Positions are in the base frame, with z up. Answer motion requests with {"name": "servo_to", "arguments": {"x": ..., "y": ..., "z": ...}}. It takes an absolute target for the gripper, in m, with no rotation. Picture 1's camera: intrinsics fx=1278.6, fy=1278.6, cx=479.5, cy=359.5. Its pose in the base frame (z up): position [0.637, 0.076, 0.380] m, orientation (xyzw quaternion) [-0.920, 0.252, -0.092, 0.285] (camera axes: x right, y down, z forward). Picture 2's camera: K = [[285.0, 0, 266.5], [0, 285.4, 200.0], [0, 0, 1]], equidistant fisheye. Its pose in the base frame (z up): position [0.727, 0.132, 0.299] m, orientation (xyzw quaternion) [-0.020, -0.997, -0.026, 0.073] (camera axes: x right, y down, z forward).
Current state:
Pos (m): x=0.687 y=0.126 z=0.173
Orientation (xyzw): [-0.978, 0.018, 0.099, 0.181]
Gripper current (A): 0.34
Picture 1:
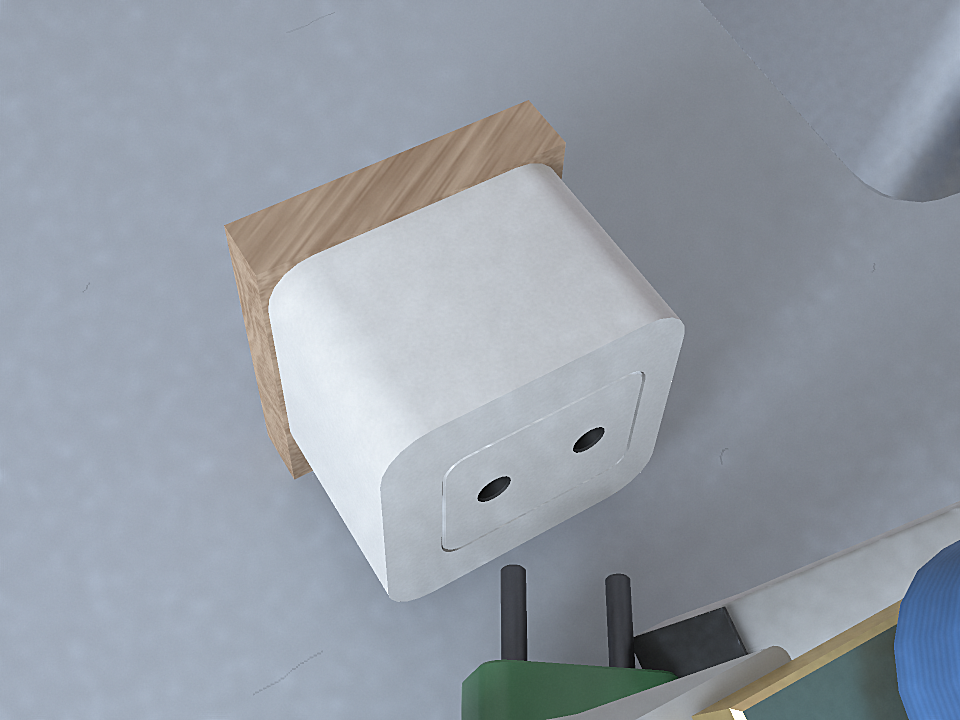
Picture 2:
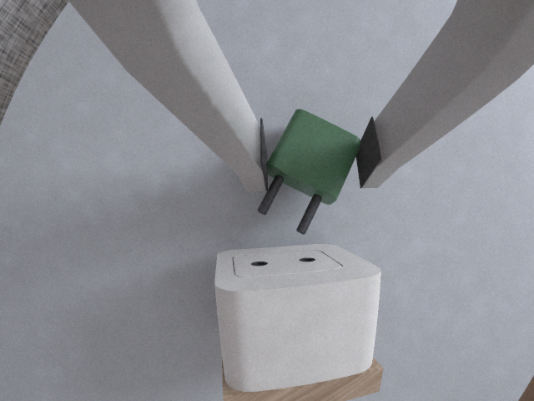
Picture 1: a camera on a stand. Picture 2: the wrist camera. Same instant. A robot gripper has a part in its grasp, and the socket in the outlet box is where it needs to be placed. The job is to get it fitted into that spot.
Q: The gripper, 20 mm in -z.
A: {"name": "servo_to", "arguments": {"x": 0.687, "y": 0.126, "z": 0.153}}

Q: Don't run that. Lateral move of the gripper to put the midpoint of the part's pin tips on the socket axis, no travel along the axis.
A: {"name": "servo_to", "arguments": {"x": 0.689, "y": 0.126, "z": 0.189}}
